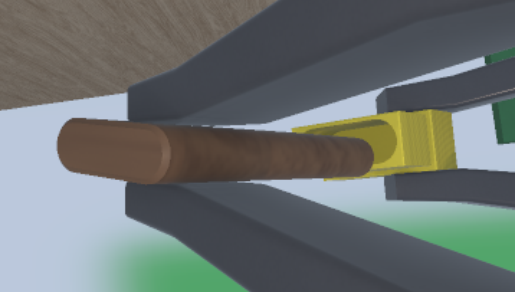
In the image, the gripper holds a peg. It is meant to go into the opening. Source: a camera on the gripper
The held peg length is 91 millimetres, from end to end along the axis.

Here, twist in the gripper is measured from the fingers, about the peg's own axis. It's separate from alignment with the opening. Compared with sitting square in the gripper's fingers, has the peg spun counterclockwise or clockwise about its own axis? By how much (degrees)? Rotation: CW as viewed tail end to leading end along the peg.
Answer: clockwise, 4 deg
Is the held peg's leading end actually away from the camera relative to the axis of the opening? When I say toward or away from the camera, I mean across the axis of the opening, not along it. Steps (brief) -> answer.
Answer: Leading end at (325, 154), opening at (344, 145)
Gap along the axis ≈ 6.4 mm
Pushed straight in, it lands at (335, 154)
Its miss has a component of 8.2 px away from the camera
Scale that way ≈ 2.95 px/mm
Offset = 8.2 / 2.95 = 2.8 mm
Answer: yes
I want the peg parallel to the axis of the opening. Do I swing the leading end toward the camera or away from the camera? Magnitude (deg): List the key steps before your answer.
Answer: Leading end at (325, 154)
50 mm back along its center line: (227, 152)
If it were straight, that would be at (222, 152)
The difference has a component of 4.3 px toward the camera
At about 3.24 px/mm, that's 4.3 / 3.24 = 1.3 mm
Its tail end leans asin(1.3 / 50) = 1° that way, so its leading end points away from the camera
Answer: toward, 1 deg
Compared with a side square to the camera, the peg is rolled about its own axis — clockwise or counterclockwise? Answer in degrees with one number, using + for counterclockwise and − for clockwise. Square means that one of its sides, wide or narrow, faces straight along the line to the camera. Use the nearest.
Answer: -4
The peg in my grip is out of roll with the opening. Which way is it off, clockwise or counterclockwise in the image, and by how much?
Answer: Clockwise, by 12°.
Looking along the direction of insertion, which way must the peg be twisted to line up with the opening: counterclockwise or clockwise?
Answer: counterclockwise
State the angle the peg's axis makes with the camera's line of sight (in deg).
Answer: 28 deg
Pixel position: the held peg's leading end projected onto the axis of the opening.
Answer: (333, 145)
